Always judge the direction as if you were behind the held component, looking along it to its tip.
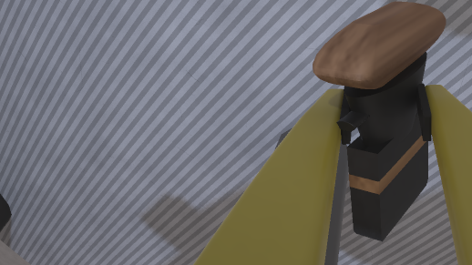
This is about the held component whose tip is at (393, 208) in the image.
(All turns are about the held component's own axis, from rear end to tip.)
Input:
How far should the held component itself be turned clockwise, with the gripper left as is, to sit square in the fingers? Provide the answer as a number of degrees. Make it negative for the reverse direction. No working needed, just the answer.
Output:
-28
